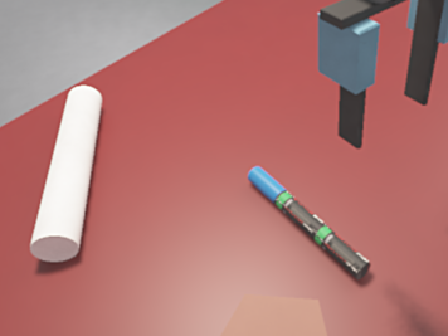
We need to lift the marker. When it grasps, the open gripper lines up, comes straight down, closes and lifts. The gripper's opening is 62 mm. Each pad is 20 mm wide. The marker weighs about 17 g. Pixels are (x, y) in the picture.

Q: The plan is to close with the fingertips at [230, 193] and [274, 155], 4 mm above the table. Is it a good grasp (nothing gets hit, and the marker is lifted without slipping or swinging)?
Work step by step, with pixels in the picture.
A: Way in: clear.
The fingers overlap it by 12 mm from their tips.
They only catch its edge, so the first finger pushes it aside.
Answer: No.
